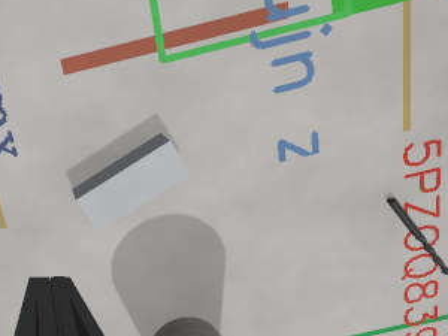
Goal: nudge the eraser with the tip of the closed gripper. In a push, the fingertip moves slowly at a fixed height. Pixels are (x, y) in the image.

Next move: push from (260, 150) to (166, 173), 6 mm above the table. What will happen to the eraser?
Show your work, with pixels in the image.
In the image, it goes mostly left.
The center of mass is at (129, 182).
The push's line passes through the center of mass.
Pushing left, through the center of mass, slides it with almost no turn.
Answer: It slides along with almost no turn.
